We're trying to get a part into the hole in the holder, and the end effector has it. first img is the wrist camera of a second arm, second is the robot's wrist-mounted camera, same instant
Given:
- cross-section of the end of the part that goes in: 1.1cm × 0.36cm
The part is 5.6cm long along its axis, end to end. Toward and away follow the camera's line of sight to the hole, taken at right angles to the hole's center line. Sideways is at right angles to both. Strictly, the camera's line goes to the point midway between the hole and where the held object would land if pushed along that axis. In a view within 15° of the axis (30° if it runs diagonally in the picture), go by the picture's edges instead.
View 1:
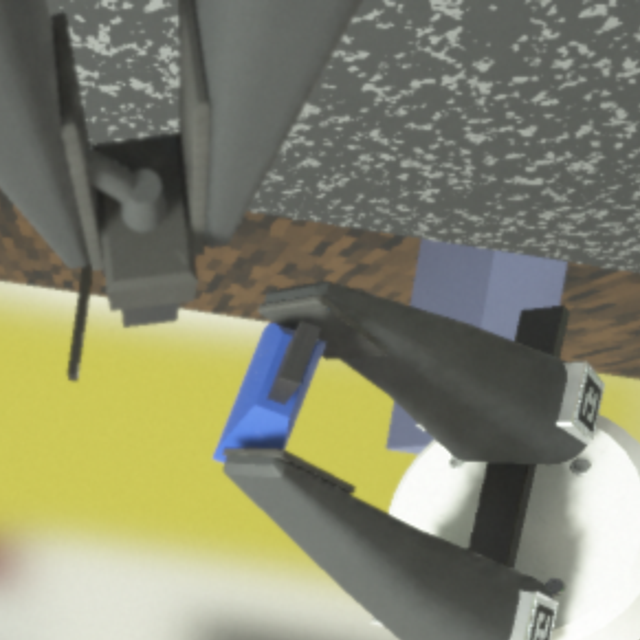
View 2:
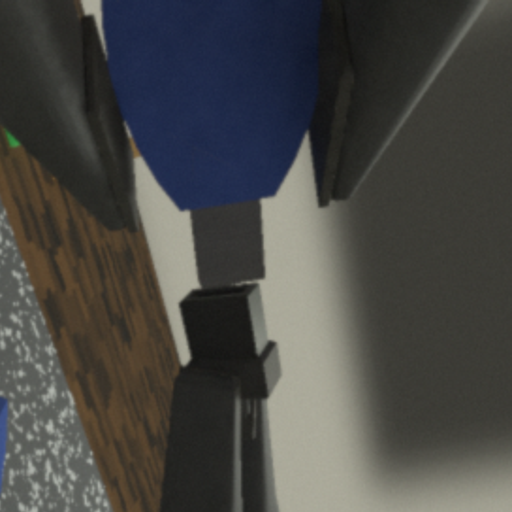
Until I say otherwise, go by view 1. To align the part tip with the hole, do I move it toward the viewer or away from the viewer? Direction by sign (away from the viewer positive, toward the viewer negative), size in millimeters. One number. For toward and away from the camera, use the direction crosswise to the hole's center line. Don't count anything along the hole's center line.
0.5
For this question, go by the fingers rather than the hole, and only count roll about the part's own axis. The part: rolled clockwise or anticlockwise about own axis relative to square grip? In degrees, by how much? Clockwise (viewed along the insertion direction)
7 degrees anticlockwise
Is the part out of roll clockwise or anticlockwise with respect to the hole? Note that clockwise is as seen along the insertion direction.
Anticlockwise
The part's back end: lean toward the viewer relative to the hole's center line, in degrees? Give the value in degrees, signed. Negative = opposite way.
5
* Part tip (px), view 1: (300, 352)
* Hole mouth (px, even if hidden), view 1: (144, 275)
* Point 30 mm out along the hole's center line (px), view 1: (145, 327)
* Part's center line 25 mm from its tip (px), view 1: (274, 392)
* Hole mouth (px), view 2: (218, 291)
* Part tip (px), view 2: (231, 281)
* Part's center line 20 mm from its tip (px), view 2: (219, 151)
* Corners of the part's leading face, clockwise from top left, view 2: (199, 283), (259, 273), (264, 279), (202, 289)
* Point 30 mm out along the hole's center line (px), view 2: (189, 140)
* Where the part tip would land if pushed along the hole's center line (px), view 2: (240, 333)
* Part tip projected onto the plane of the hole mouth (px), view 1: (313, 338)
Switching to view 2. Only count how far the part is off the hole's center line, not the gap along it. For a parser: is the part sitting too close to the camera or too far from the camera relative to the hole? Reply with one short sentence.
It is too close to the camera.
